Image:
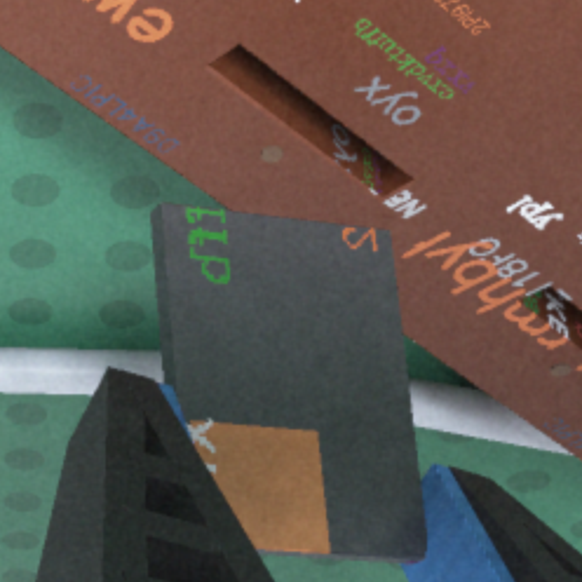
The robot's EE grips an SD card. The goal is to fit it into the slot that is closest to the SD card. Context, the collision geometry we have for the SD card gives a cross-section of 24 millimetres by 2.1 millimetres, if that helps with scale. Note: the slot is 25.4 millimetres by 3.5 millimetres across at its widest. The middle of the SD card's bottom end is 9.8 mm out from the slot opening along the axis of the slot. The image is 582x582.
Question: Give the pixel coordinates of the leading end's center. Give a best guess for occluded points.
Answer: [271, 219]

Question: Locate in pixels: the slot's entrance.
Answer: [314, 126]

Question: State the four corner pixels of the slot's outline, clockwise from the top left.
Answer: [208, 67], [239, 46], [413, 182], [382, 199]

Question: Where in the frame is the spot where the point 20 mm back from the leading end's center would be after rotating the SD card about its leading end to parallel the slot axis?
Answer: [279, 395]

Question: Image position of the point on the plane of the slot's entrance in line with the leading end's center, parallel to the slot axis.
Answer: [268, 141]

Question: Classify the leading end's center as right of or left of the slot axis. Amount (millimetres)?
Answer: 4.2 mm left

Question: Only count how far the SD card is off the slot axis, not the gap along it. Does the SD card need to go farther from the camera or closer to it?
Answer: Closer to the camera, by 1.4 mm.

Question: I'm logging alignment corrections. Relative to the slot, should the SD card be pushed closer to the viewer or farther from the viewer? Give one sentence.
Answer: It should be pushed closer to the viewer.

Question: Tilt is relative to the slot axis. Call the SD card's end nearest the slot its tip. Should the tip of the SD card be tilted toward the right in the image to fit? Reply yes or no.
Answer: yes

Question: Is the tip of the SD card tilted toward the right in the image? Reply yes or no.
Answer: no

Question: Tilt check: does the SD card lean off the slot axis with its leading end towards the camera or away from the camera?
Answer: Towards

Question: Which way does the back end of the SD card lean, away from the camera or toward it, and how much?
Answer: Away from the camera, 18 degrees.

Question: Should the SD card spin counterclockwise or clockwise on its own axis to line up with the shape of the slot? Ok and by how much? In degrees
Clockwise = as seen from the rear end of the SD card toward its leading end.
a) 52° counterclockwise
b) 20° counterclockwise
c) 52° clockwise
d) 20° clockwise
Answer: d
